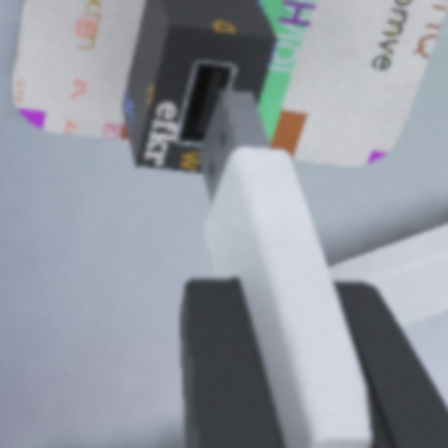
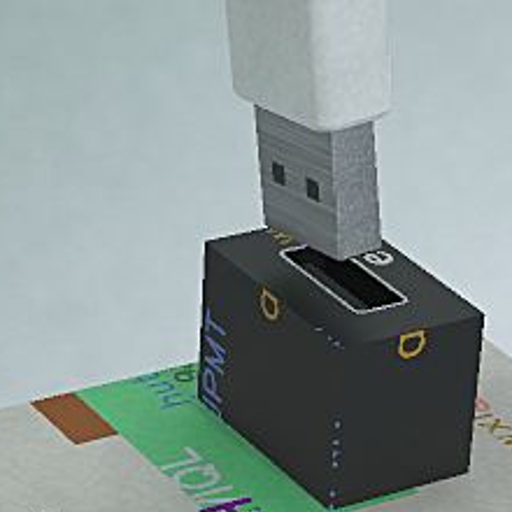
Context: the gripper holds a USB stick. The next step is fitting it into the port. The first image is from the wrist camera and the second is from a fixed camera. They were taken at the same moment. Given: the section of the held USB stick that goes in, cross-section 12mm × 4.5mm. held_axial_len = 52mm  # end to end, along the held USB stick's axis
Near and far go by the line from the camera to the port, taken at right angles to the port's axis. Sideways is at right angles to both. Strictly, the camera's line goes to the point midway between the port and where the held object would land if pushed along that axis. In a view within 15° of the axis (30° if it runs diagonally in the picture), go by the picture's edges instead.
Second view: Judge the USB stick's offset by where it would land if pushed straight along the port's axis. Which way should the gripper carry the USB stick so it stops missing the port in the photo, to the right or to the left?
It should carry it to the right.
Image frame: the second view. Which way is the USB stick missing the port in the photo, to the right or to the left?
It's missing it to the left.
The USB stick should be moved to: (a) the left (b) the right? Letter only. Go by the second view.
b
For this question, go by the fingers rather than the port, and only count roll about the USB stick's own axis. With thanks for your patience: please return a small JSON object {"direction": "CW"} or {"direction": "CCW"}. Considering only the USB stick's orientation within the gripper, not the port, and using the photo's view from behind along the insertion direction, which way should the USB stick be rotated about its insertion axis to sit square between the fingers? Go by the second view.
{"direction": "CCW"}
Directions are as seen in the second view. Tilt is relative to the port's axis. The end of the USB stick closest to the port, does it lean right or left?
It leans right.
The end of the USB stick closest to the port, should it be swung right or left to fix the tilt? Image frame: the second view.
It should be swung left.
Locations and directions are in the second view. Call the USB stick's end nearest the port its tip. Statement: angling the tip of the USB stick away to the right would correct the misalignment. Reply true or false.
false
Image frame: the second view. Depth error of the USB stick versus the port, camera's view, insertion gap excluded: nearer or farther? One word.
nearer
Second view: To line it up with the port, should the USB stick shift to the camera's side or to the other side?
the other side
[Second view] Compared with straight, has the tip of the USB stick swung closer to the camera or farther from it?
closer
